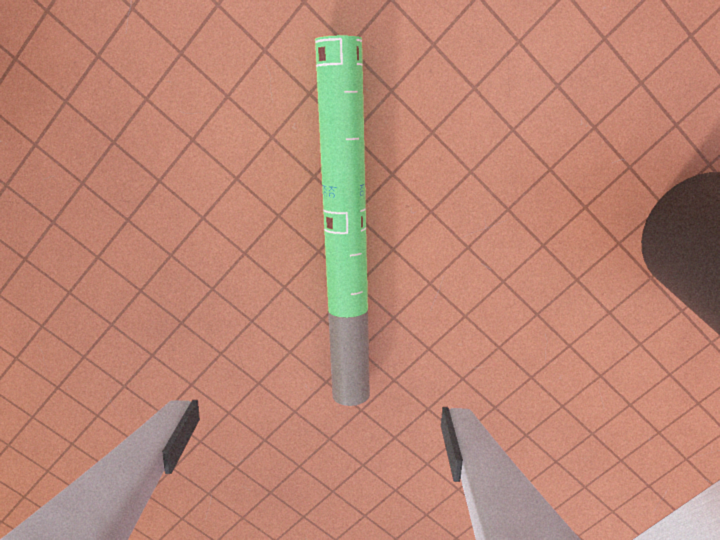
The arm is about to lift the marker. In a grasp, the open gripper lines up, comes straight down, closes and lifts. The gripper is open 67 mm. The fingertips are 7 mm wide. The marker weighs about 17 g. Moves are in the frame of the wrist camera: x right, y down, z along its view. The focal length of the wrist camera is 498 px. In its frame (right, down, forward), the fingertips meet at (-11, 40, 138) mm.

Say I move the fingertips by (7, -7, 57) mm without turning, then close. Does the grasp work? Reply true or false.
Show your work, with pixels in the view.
Open fingertips: (263, 349) and (434, 354)
Their height above the table: 20 mm
Way in: clear.
Between the pads: nothing. They close 4 mm short of it.
Answer: false

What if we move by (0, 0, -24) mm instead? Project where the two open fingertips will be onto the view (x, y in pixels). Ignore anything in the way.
(166, 437) and (457, 446)

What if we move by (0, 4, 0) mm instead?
(199, 424) and (441, 431)

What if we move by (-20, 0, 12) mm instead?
(146, 398) and (368, 404)
